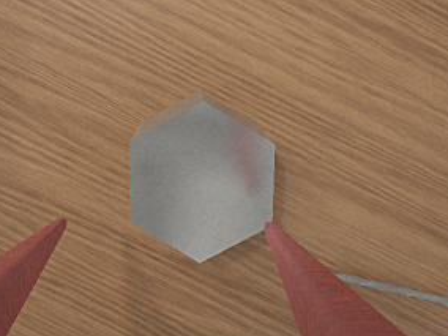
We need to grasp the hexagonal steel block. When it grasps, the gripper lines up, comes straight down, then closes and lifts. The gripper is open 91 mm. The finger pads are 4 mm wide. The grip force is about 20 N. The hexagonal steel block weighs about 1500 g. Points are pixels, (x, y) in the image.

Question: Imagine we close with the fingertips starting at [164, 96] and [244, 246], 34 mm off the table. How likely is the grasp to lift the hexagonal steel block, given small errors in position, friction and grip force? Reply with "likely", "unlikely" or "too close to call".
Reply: too close to call
